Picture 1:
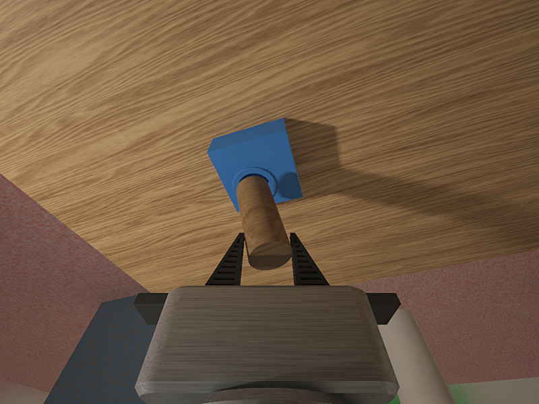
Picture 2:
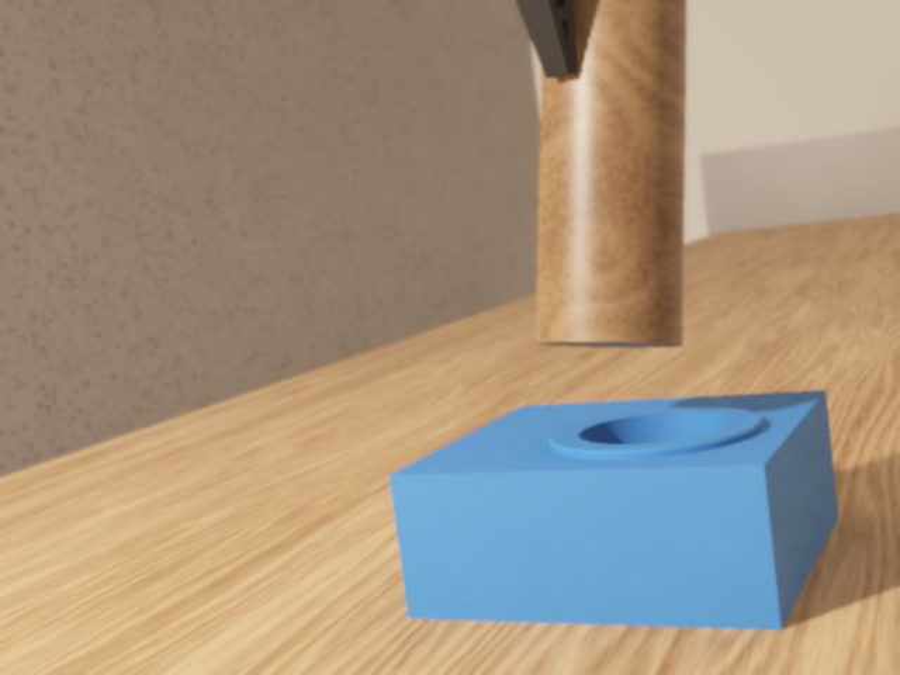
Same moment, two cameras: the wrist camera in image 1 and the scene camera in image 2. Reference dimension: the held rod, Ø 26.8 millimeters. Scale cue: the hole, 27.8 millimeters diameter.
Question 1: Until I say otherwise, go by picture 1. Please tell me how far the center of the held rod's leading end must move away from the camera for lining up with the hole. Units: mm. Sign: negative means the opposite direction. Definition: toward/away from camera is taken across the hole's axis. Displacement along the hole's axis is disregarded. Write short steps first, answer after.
Picture 1: tip at (252, 190), hole at (254, 186)
Picture 2: tip at (608, 344), hole at (654, 427)
Let g be the gap along the axis, d the offset away from picture 1's camera, and s the offset to the right in picture 1
s ≈ -0.9 mm
In picture 1 it looks 2.6 mm out along the axis: 0.58 g + 0.82 d = 2.6
In picture 2 it looks 16.0 mm out along the axis: 0.98 g - 0.12 d + 0.14 s = 16.0
Solving: g = 15.5 mm, d = -7.8 mm
Answer: +7.8
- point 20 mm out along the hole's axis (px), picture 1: (253, 201)
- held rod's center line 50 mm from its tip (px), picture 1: (265, 235)
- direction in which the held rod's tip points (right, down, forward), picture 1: [-0.20, -0.63, 0.75]
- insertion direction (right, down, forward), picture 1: [0.00, -0.63, 0.78]
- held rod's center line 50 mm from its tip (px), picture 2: (613, 77)
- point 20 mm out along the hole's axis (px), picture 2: (642, 318)
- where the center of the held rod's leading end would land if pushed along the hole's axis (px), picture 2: (618, 426)
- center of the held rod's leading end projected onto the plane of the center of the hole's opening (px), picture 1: (253, 179)
